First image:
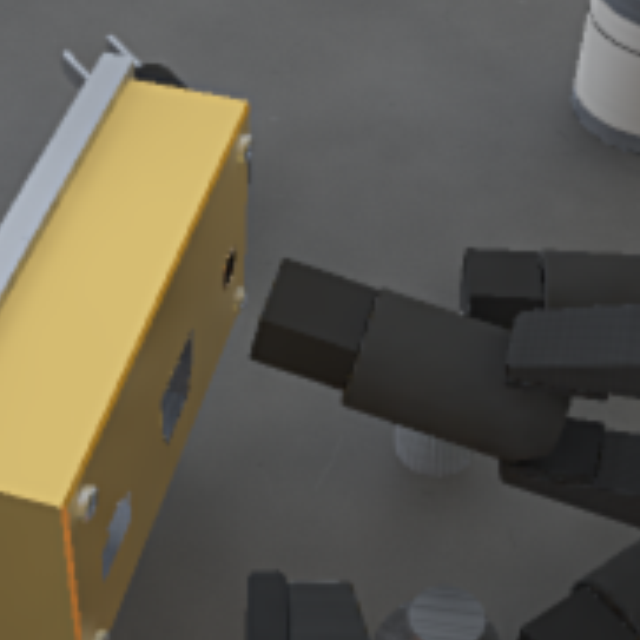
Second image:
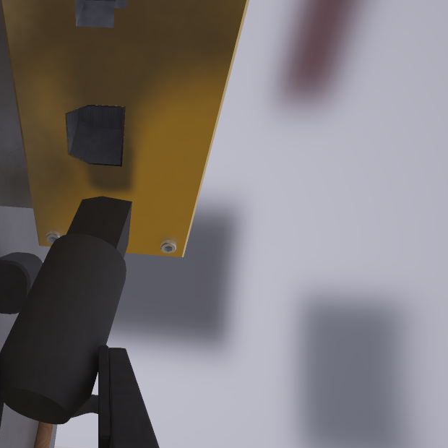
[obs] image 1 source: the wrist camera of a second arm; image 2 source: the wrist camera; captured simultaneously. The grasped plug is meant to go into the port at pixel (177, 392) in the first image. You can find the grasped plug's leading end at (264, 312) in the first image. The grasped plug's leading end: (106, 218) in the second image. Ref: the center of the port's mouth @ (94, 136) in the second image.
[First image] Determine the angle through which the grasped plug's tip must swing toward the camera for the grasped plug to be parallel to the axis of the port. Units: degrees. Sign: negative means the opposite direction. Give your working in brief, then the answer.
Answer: If it were straight, the grasped plug would be seen about 81° from end-on
It's seen about 88° from end-on
Its back end leans 88 - 81 = 7° away from the camera, so its tip points toward the camera
Answer: -7

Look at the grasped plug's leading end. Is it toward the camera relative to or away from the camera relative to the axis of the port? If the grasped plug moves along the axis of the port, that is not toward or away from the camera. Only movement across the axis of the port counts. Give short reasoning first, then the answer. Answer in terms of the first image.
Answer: The first image: tip at (264, 312), port at (177, 392)
The second image: tip at (106, 218), port at (94, 136)
Let g be the gap along the axis, d the offset away from the first image's camera, and s the offset downward in the first image
s ≈ -15.6 mm
In the first image it looks 10.9 mm out along the axis: 0.98 g + 0.2 d + 0.01 s = 10.9
In the second image it looks 7.1 mm across the axis (right is positive): -0.61 d - 0.79 s = 7.1
Solving: g = 9.5 mm, d = 8.6 mm
Answer: away

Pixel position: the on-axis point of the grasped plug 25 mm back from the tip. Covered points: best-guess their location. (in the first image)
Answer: (409, 362)

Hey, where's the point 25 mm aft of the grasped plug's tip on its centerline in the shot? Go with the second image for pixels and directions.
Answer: (77, 293)

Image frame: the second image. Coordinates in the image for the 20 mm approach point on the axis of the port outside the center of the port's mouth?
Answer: (84, 189)

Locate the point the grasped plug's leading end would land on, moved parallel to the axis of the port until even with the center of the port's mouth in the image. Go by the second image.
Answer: (109, 195)

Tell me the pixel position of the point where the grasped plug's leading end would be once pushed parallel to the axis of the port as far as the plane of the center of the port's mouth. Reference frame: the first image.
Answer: (208, 300)

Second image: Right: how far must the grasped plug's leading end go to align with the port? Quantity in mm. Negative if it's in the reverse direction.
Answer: -6.1

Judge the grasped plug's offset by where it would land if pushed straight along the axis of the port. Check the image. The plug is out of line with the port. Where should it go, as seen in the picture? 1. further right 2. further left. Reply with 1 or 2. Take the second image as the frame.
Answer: 2
